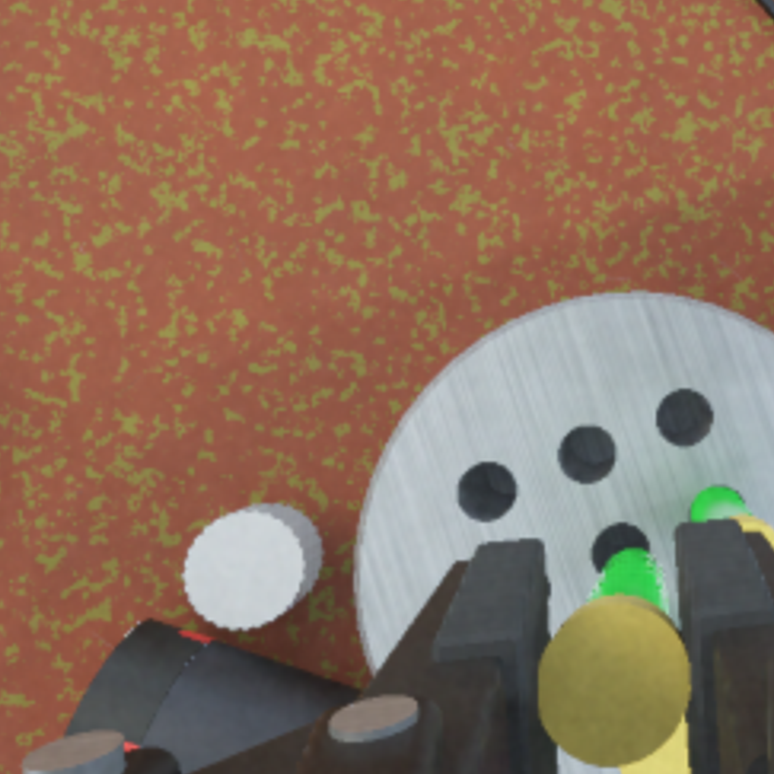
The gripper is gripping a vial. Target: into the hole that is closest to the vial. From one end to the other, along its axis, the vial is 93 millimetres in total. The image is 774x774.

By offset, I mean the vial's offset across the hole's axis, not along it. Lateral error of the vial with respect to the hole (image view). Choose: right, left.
Right
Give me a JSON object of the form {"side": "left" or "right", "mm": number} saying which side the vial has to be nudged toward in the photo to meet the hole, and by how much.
{"side": "left", "mm": 2.1}
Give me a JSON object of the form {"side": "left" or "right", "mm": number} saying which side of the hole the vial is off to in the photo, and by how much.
{"side": "right", "mm": 2.1}
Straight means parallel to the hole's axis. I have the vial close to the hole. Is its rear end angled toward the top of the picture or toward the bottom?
Top
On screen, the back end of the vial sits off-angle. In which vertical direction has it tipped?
Up
